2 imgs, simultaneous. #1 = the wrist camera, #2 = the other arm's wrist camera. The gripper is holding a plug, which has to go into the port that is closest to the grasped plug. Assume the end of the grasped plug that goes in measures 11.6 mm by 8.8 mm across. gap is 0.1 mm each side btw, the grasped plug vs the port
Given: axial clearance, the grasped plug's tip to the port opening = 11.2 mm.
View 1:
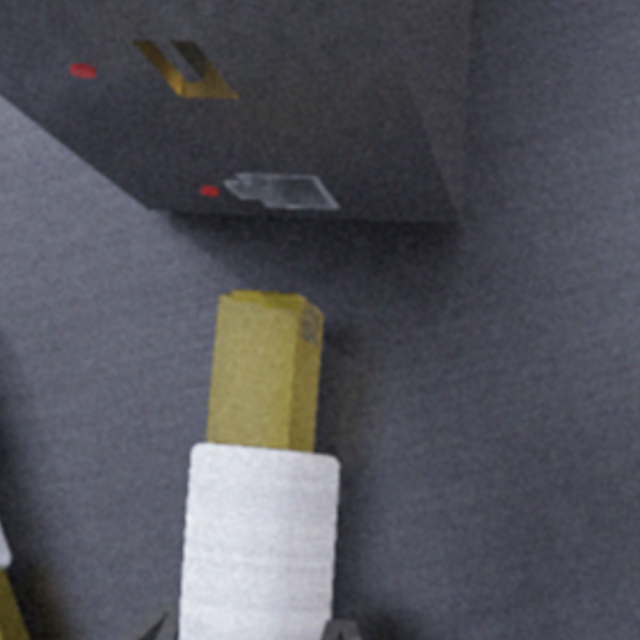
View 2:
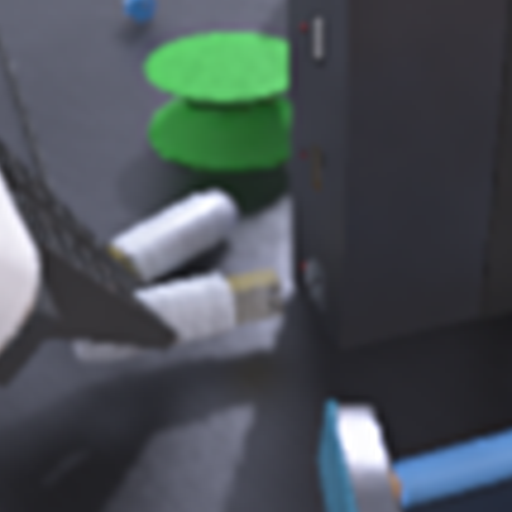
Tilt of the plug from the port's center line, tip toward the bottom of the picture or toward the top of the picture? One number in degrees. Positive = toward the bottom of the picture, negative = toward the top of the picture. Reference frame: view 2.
0
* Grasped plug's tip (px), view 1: (279,301)
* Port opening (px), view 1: (290,192)
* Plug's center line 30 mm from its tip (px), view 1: (257,603)
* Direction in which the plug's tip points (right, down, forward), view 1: [0.04, -0.94, 0.34]
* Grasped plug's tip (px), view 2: (278,291)
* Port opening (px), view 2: (316,283)
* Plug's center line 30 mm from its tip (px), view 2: (171,315)
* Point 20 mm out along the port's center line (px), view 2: (247,299)
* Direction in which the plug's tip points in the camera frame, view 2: [0.96, -0.25, 0.14]
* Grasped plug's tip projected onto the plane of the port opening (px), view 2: (316,283)
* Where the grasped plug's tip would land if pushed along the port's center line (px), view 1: (289,192)
